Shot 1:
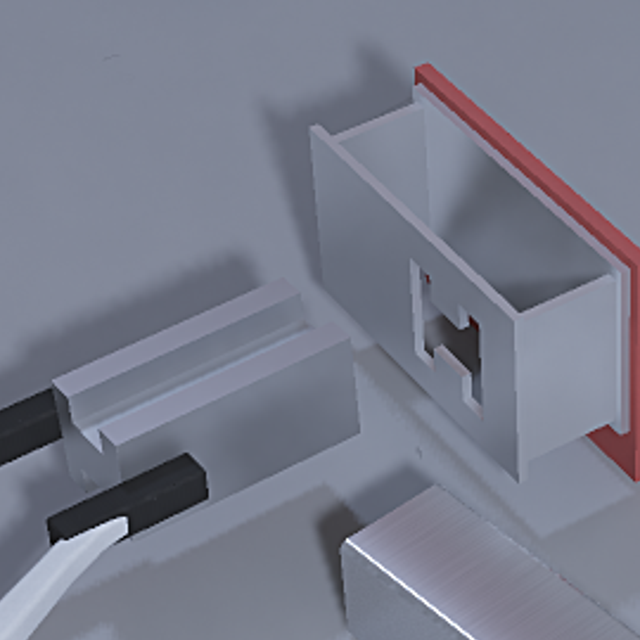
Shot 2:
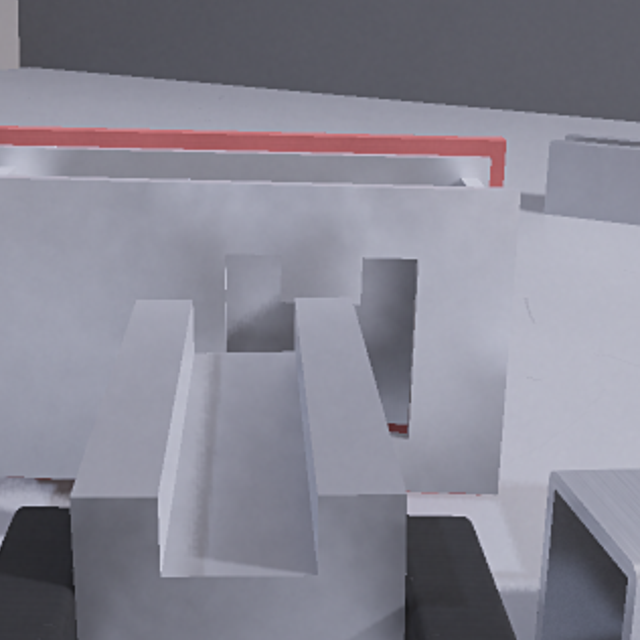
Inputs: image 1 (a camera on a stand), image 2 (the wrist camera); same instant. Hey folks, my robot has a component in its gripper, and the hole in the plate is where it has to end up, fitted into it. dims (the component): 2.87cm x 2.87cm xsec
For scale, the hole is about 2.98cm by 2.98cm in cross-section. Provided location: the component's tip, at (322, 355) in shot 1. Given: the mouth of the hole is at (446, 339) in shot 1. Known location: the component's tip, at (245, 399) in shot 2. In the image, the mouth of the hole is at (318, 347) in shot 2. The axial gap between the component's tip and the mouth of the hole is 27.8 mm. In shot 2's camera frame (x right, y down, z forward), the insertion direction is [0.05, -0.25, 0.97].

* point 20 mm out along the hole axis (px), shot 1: (374, 371)
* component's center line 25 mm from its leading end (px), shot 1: (230, 397)
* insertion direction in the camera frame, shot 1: [0.81, -0.41, 0.42]
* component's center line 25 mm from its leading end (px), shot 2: (244, 475)
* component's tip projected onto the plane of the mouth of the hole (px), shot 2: (252, 337)
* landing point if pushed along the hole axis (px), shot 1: (422, 311)

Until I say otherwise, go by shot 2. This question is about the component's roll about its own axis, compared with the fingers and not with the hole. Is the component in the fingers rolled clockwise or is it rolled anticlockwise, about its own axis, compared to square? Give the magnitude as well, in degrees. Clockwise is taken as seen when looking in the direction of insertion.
2 degrees anticlockwise

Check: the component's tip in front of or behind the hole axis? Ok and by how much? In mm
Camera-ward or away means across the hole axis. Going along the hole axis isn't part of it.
1.4 mm in front

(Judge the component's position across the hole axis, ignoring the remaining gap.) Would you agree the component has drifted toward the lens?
Yes

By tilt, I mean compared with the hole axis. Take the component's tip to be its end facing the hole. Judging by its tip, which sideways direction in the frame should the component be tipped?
Right

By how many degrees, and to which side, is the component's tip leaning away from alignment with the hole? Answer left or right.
2 degrees, left

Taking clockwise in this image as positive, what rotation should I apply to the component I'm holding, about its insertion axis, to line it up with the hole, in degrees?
+2°

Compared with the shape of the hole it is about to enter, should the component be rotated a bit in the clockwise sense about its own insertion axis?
Yes
